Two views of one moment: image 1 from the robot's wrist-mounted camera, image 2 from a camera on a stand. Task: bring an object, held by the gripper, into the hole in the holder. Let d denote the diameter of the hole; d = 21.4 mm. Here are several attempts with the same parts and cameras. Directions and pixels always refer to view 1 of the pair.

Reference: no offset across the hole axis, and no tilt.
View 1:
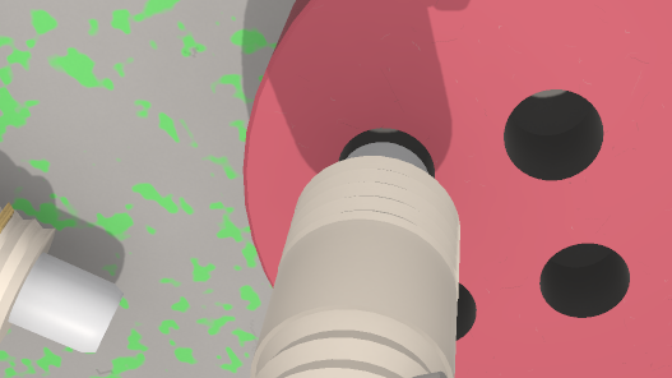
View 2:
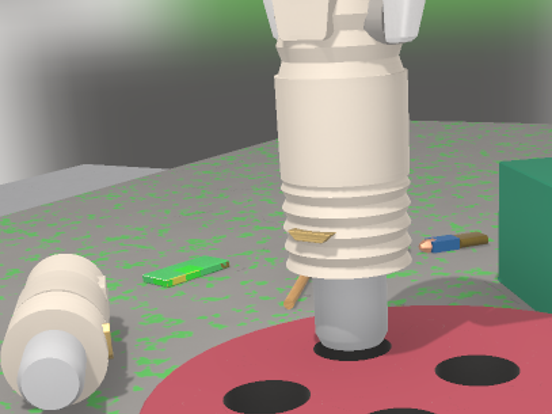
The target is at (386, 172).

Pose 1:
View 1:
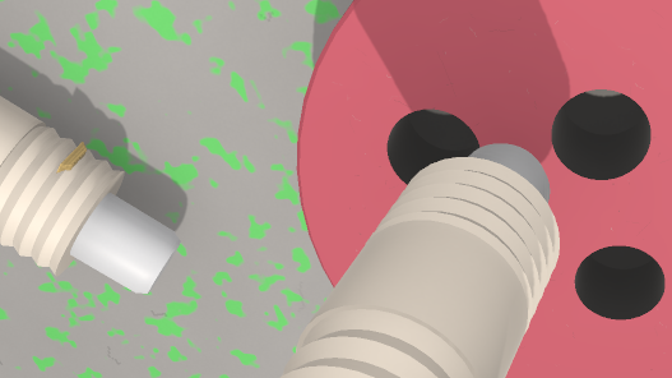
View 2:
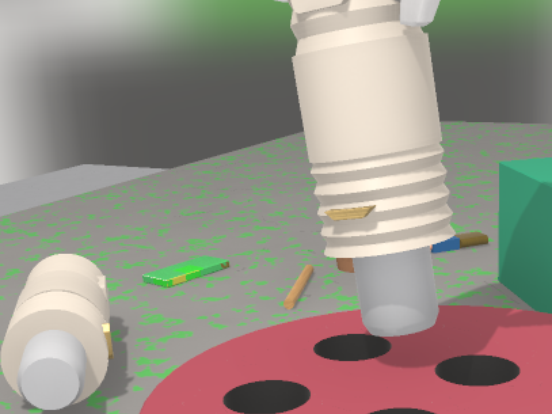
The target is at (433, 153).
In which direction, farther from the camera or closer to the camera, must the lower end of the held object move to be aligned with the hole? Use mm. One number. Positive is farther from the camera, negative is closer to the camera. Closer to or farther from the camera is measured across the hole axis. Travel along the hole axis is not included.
5.1

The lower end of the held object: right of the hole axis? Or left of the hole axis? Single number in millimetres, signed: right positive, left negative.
17.3
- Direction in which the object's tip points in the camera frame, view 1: [0.30, -0.60, 0.75]
